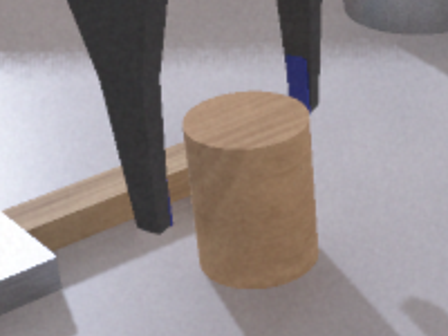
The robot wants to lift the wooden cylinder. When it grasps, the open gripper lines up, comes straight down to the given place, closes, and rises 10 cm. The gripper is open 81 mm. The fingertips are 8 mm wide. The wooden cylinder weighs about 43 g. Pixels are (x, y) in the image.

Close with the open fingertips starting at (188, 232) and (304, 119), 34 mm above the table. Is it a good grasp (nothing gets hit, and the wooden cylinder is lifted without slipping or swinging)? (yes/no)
yes
